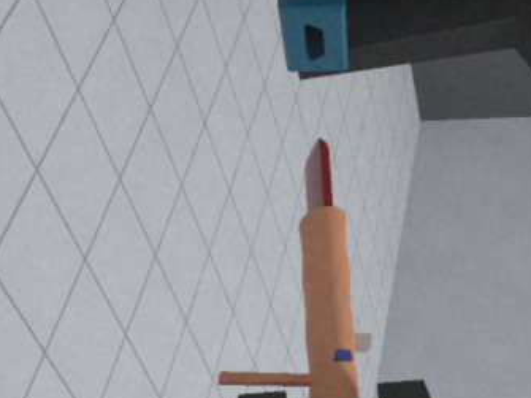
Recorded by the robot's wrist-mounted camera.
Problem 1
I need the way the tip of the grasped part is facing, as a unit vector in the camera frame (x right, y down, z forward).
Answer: [-0.09, -0.93, 0.36]
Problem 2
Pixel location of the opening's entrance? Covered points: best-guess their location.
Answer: [314, 43]
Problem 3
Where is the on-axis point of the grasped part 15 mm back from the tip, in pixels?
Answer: [326, 288]
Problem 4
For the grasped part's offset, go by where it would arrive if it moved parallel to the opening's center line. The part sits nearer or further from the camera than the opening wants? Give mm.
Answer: Further, 1.4 mm.
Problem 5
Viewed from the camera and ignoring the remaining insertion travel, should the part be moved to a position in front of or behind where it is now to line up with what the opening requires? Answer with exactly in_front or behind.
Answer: in_front
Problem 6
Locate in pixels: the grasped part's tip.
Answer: [317, 149]
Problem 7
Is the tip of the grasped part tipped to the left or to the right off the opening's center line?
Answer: Left
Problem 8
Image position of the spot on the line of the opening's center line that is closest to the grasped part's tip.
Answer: [317, 142]
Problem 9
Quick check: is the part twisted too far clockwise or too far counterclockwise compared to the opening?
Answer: clockwise
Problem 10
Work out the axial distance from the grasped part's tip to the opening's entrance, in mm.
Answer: 11.5 mm
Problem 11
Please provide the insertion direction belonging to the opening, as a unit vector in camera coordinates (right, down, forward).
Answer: [-0.06, -0.93, 0.35]
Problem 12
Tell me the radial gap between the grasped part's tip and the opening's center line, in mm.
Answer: 1.4 mm
